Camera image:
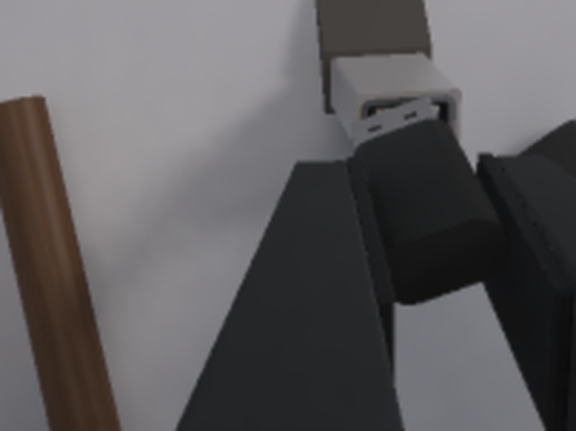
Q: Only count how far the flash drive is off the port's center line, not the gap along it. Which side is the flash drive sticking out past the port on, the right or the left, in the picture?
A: left
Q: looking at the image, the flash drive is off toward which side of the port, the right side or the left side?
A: the left side
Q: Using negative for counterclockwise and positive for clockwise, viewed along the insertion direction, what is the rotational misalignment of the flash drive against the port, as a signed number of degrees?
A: -20°
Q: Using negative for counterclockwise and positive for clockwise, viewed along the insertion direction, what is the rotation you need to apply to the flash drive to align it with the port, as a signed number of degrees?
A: +20°
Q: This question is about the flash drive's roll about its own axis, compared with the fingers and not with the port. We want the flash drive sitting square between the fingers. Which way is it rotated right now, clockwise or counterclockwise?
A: Right now it's rotated counterclockwise, by 20°.
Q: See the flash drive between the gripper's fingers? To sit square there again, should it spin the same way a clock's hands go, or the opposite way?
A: It should spin the same way as a clock's hands, by 20°.
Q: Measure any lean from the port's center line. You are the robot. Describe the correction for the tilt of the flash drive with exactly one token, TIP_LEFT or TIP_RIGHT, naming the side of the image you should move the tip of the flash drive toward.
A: TIP_LEFT
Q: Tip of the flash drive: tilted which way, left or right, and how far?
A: 7° to the right
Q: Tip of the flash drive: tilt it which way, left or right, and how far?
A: 7° to the left
